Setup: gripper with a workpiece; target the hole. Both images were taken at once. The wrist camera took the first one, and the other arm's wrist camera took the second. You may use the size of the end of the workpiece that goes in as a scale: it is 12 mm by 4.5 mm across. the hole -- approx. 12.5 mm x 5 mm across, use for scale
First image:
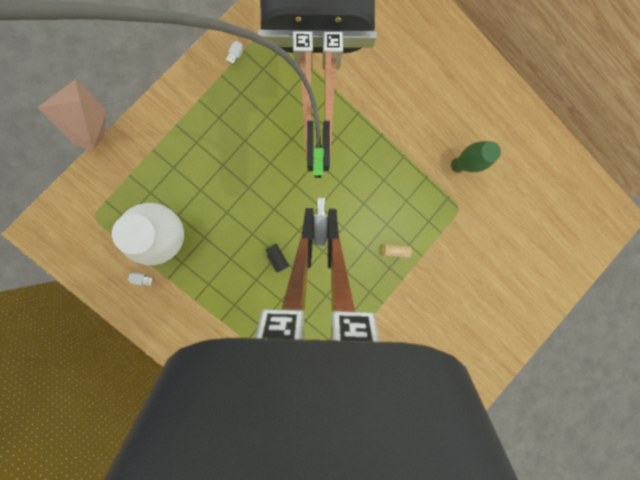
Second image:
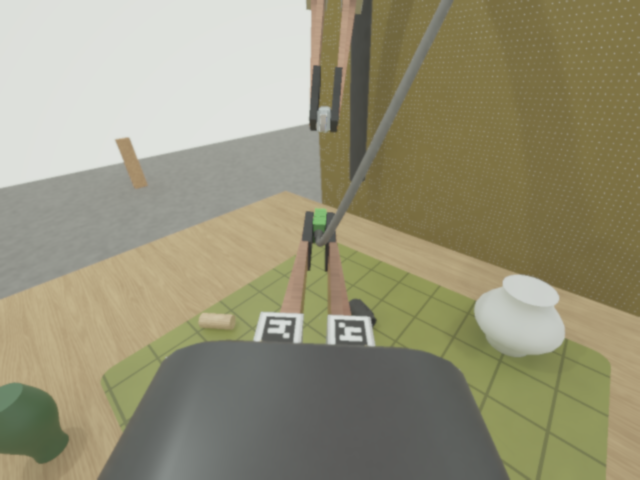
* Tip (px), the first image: [321, 199]
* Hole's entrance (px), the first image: [317, 176]
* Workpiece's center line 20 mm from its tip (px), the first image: [320, 227]
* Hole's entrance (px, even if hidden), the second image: [320, 218]
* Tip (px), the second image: [323, 123]
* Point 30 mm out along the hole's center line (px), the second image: [322, 201]
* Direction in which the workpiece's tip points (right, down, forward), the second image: [-0.05, 0.51, -0.86]
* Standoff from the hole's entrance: 28.8 mm
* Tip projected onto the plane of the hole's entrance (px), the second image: [321, 130]
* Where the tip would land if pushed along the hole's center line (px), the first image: [322, 158]
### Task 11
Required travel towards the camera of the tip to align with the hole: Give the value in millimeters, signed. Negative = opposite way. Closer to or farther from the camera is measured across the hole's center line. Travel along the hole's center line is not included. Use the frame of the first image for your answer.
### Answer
-62.1
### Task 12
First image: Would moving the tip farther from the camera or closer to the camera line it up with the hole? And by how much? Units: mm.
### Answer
62.1 mm farther
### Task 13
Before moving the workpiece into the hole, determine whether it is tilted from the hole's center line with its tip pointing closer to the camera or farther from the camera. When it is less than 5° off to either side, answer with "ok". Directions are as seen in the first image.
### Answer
ok
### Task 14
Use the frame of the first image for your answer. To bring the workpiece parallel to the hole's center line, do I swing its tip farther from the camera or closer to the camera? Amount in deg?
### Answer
1° farther
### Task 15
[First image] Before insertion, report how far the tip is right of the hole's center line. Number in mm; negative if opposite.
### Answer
3.2
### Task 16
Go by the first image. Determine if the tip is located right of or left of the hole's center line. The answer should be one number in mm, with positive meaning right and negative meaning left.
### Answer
3.2
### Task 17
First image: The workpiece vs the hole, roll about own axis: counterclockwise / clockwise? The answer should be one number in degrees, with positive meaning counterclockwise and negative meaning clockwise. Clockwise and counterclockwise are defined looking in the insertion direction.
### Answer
1
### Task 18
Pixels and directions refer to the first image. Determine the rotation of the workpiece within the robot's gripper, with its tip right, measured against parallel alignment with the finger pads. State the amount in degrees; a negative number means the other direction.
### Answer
0
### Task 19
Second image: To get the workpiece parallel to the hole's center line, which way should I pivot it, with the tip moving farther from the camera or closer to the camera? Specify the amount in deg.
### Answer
1° farther
